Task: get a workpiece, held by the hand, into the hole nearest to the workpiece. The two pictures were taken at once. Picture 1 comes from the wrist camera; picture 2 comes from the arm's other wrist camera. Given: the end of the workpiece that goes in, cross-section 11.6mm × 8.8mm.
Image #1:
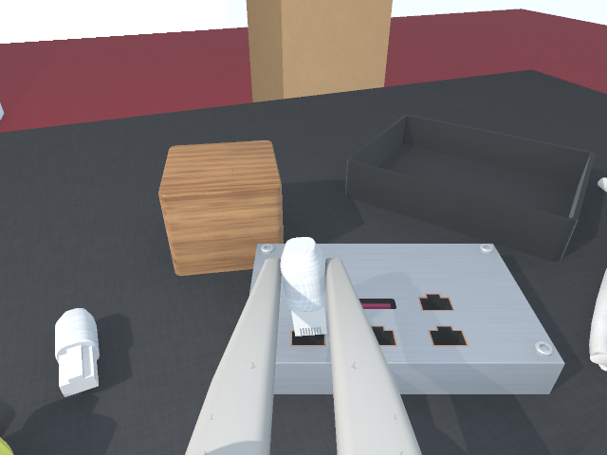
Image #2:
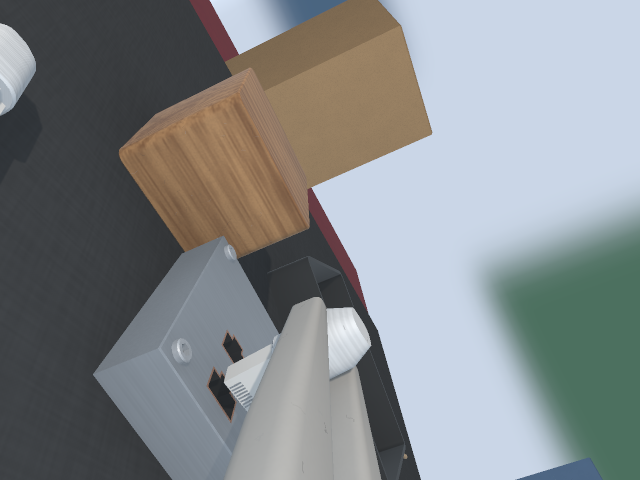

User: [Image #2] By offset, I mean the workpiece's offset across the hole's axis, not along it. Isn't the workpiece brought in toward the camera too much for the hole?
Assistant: No
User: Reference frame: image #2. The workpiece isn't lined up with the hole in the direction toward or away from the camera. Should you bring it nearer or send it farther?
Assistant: Nearer
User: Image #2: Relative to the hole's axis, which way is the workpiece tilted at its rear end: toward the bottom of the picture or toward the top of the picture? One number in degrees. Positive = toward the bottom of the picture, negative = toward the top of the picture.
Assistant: -6
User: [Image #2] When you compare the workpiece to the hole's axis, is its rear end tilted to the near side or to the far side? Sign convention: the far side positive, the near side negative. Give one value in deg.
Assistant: -1
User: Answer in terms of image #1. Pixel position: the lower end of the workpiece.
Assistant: (311, 329)
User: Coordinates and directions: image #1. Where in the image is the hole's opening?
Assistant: (308, 338)
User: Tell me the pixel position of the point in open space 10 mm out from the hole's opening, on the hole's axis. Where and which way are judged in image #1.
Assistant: (308, 318)
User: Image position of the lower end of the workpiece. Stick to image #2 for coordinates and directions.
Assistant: (237, 390)
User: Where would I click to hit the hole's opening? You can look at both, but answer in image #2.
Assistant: (222, 394)
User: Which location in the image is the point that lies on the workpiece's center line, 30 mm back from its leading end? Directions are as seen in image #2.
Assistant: (335, 339)
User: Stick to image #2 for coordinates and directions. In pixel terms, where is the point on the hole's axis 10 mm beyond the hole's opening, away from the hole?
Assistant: (255, 381)
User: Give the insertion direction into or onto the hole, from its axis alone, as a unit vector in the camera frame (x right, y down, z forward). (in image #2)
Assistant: [-0.91, 0.38, 0.16]
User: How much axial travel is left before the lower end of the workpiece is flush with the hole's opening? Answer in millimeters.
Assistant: 4 mm
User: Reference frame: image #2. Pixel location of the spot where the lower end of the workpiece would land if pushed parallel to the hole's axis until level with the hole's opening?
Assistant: (224, 395)
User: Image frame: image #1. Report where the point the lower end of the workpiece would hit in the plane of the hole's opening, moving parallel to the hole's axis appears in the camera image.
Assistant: (311, 336)
